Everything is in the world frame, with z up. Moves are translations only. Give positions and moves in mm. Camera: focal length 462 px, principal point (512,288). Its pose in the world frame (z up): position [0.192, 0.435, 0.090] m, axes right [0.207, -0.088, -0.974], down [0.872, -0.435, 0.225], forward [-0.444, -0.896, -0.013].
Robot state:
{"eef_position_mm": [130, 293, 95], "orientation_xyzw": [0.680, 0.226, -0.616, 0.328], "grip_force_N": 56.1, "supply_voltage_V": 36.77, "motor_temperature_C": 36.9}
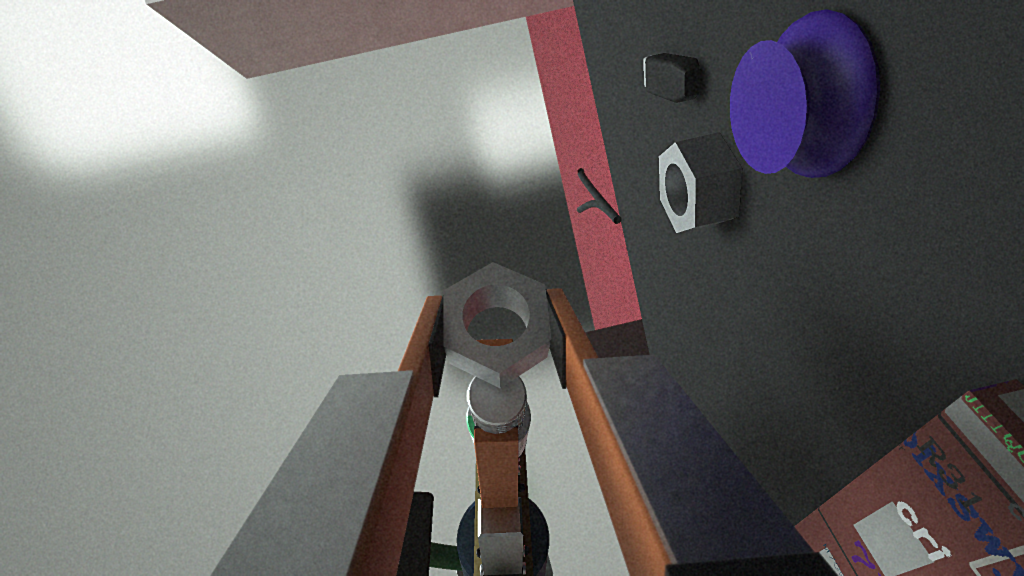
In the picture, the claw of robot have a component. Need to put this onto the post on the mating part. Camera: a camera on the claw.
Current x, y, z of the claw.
[130, 293, 95]
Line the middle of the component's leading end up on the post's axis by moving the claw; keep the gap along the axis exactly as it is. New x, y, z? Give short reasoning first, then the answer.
Now at [130, 293, 95]
Move by [19, 0, 4]
x: 130 + 19 = 149
y: 293 + 0 = 293
z: 95 + 4 = 99
So: [149, 293, 99]
